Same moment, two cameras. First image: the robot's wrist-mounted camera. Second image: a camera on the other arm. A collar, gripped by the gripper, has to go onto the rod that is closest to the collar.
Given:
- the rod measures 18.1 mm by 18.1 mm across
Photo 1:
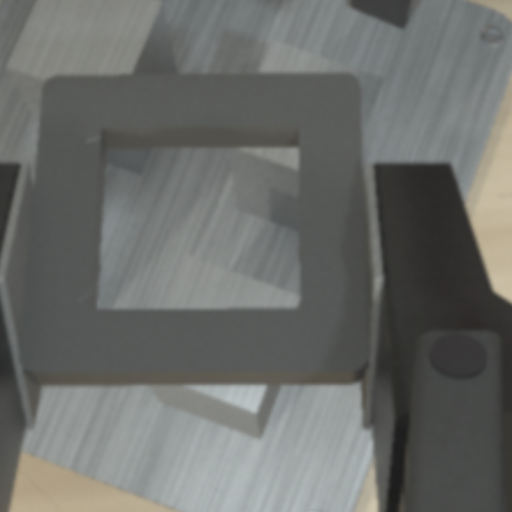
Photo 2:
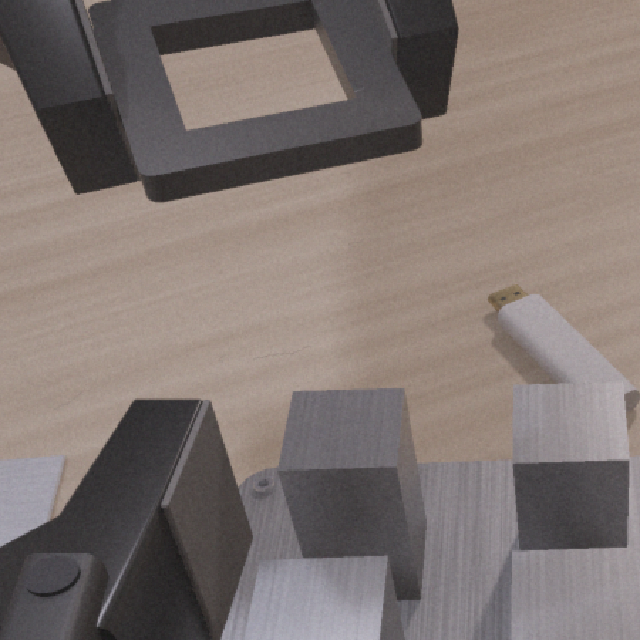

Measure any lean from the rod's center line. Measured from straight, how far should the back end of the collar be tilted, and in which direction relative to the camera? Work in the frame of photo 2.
10.1°, away from the camera
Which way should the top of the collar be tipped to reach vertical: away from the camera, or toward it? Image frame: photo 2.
away
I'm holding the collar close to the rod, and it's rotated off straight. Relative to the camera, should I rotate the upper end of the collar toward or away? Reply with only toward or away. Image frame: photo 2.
away
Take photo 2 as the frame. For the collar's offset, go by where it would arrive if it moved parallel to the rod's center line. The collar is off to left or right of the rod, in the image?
Left
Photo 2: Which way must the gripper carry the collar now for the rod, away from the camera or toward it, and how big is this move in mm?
Toward the camera, 1 mm.
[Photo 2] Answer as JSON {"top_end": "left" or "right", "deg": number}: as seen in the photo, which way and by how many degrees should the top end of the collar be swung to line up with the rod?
{"top_end": "left", "deg": 1.6}
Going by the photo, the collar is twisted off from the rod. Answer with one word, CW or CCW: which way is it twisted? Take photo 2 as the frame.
CCW
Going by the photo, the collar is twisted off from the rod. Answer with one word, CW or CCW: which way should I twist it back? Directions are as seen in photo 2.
CW
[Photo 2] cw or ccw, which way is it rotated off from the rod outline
ccw
